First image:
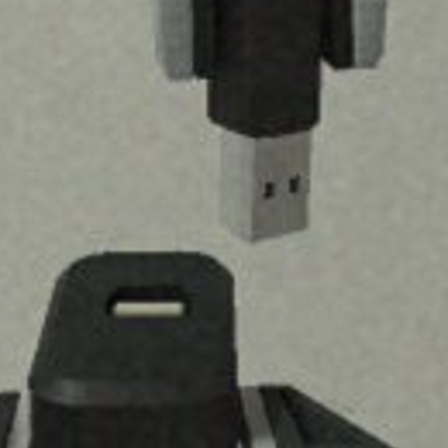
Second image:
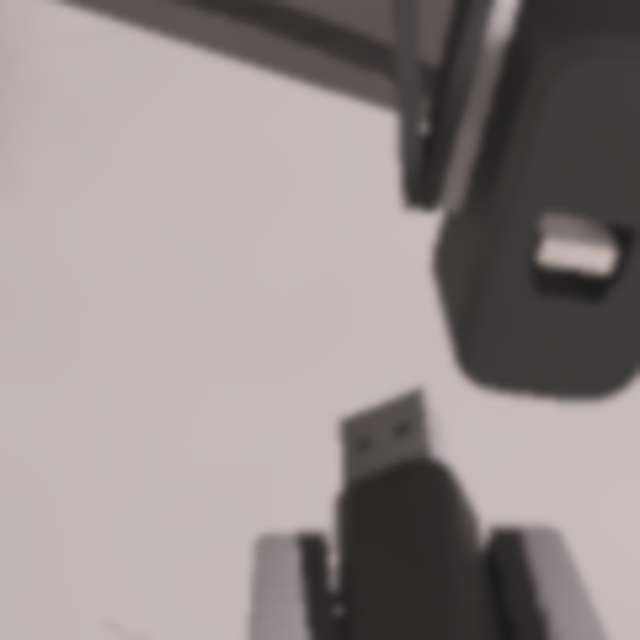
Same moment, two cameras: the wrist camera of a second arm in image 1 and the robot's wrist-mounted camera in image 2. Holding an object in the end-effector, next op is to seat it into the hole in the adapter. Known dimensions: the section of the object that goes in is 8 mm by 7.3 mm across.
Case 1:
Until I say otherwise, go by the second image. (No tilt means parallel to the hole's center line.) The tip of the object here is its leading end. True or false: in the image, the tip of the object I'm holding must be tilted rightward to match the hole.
False
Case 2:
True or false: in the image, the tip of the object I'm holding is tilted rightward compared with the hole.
True
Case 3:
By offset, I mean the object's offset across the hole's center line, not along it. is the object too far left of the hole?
yes
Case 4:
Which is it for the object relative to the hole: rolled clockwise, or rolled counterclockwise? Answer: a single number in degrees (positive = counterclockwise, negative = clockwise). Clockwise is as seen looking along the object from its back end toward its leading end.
37
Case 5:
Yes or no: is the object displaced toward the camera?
No
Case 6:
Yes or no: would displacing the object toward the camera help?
Yes
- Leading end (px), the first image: (258, 227)
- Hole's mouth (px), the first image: (148, 299)
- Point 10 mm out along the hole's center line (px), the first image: (145, 200)
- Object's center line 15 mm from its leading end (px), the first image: (263, 96)
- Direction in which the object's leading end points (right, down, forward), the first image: [-0.03, 0.99, 0.15]
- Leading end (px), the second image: (397, 432)
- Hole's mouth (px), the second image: (579, 260)
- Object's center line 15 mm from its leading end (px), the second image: (408, 533)
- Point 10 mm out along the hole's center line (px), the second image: (605, 323)
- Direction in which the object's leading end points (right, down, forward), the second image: [-0.08, -0.37, 0.93]
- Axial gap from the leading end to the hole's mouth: 0.000 m
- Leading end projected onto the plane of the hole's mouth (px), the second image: (396, 429)
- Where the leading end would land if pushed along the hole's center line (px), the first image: (258, 231)
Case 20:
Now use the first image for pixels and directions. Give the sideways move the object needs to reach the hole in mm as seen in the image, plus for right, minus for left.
-12 mm
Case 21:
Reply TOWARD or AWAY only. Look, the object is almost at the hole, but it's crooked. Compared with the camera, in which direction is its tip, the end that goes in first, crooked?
AWAY
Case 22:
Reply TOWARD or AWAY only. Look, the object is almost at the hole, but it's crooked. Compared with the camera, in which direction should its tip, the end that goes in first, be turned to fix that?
TOWARD
